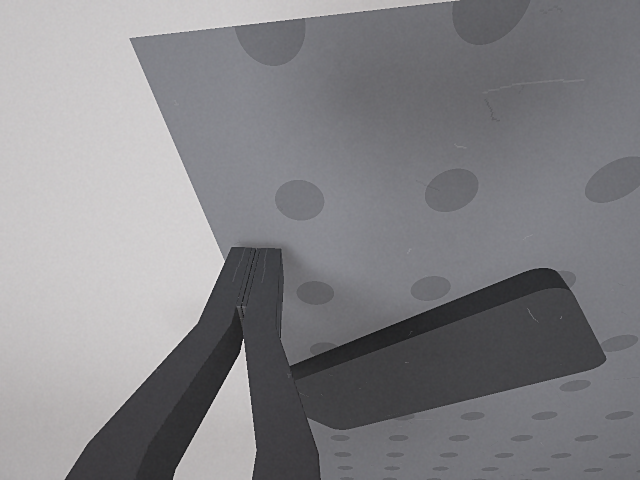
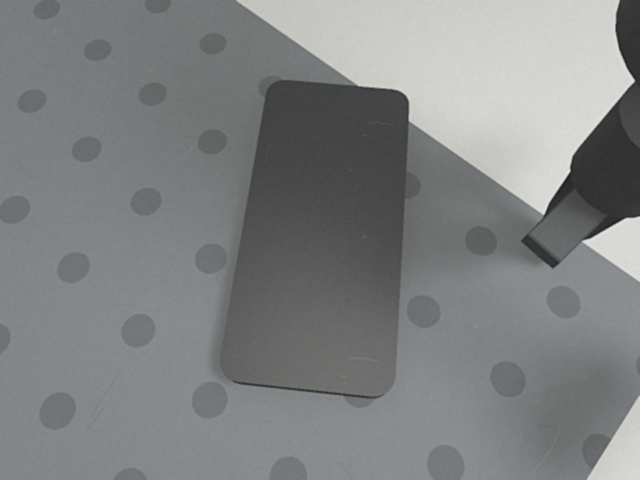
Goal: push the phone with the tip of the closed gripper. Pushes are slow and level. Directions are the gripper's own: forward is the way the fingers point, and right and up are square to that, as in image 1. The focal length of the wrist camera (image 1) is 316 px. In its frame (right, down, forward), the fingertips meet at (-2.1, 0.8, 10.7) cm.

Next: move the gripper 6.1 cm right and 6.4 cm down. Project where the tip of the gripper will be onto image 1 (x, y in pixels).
(401, 361)

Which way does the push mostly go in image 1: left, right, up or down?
right

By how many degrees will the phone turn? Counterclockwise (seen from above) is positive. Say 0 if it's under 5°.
0

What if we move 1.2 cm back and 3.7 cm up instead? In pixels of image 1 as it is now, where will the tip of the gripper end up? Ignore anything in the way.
(232, 189)

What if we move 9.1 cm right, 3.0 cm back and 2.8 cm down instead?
(531, 398)

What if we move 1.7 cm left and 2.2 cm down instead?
(221, 302)

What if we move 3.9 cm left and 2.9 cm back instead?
(98, 335)
